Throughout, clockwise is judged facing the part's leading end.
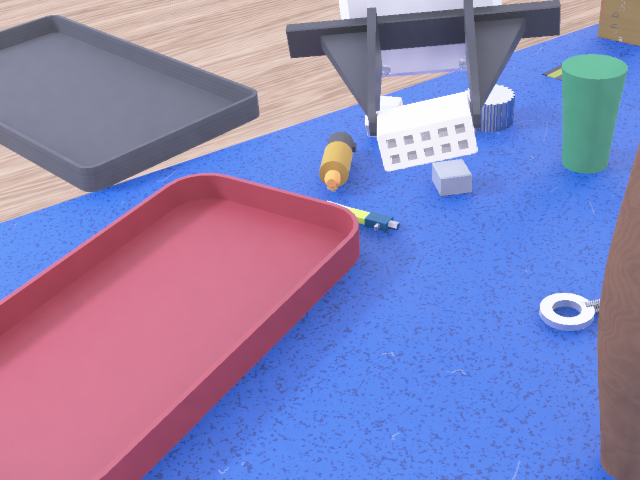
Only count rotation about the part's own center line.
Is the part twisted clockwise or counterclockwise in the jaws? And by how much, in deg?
Counterclockwise, 8 degrees
